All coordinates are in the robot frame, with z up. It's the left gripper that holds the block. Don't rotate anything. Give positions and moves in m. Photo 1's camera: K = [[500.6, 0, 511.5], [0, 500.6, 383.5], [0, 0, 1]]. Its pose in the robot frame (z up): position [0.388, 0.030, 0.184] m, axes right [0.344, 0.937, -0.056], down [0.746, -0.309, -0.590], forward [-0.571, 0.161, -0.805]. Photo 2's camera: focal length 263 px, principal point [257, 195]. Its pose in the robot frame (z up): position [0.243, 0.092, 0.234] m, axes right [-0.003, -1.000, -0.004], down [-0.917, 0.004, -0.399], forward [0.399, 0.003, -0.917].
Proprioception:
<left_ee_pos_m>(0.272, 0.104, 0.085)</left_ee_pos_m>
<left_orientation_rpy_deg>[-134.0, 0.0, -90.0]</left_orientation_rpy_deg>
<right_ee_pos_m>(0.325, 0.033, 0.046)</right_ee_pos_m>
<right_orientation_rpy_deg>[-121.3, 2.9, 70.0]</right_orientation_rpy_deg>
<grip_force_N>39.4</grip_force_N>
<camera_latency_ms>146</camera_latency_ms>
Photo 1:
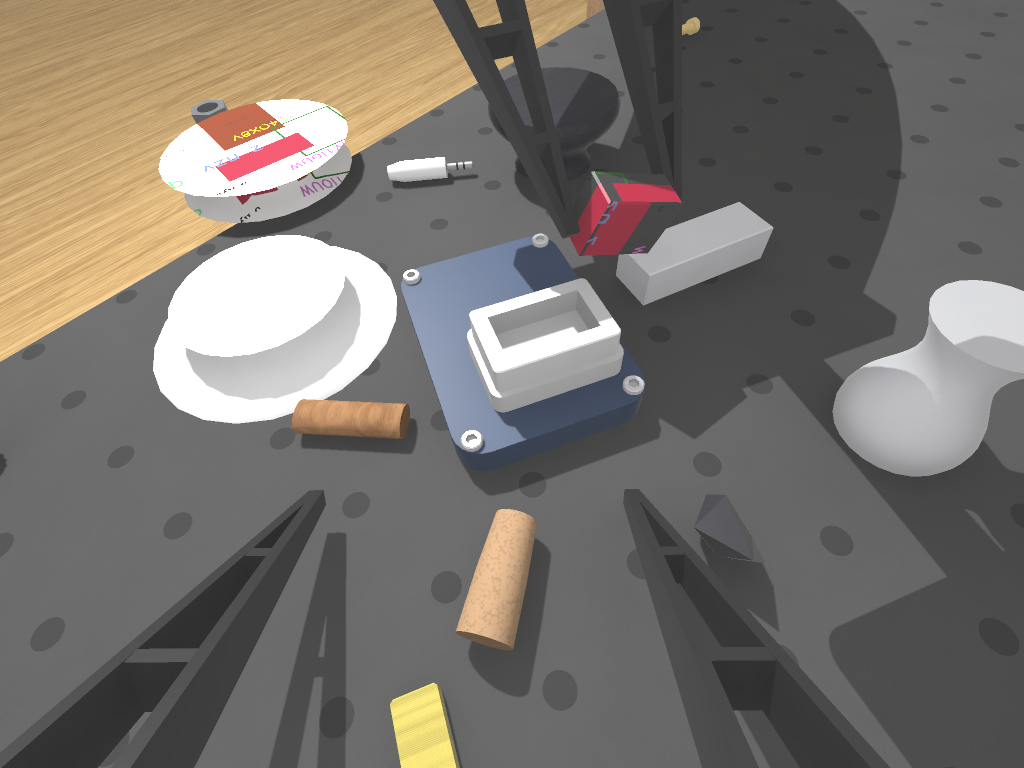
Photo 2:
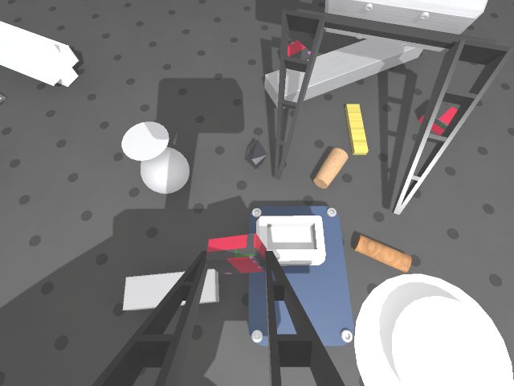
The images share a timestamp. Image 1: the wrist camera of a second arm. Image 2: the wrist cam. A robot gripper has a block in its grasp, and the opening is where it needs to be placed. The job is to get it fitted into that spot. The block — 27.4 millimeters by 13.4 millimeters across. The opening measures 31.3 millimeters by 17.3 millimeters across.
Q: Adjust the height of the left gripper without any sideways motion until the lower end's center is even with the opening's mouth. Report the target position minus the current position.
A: (0.000, 0.000, -0.009)
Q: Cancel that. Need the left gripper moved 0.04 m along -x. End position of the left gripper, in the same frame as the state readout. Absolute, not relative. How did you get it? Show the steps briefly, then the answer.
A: Now at (0.272, 0.104, 0.085)
Move by (-0.040, 0.000, 0.000)
x: 0.272 - 0.040 = 0.232
y: 0.104 + 0.000 = 0.104
z: 0.085 + 0.000 = 0.085
So: (0.232, 0.104, 0.085)
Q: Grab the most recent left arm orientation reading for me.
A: [-134.0, 0.0, -90.0]
